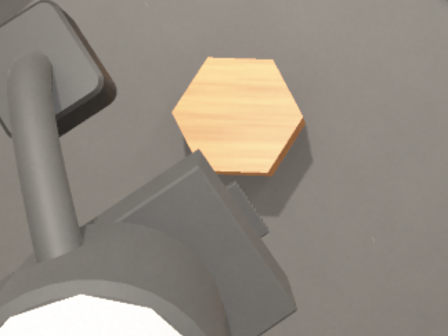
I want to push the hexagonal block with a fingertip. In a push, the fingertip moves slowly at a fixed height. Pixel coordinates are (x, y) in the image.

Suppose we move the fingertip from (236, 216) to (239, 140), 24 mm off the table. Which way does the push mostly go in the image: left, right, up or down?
up

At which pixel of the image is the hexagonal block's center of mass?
(240, 117)

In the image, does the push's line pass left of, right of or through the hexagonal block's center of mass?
Through it

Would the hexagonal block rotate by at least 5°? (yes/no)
no
